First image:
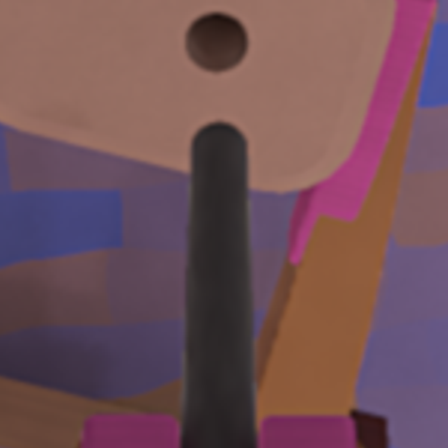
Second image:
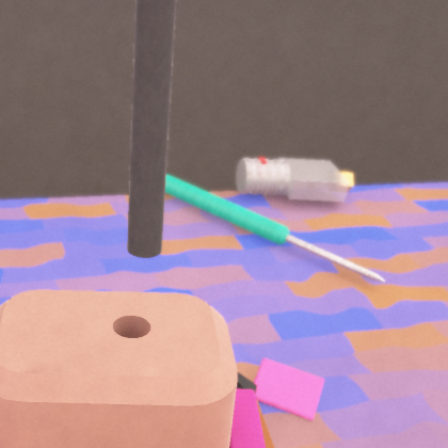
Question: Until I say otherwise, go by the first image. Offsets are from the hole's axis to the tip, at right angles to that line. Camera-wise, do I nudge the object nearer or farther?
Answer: nearer
